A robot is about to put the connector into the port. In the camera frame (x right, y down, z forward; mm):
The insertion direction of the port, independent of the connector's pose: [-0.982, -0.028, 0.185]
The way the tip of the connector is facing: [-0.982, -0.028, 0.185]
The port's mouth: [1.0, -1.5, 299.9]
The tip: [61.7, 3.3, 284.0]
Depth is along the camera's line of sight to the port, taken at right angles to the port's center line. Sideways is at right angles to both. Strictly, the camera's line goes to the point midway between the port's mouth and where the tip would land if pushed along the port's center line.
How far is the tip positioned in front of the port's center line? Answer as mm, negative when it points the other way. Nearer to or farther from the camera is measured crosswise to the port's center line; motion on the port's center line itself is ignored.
+4.4
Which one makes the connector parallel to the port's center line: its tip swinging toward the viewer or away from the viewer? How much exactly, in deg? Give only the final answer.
0 deg
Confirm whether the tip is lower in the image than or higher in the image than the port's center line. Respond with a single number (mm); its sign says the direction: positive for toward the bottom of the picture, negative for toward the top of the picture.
+3.1
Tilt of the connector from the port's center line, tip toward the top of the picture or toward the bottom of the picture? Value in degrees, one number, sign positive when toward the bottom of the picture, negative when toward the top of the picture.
0
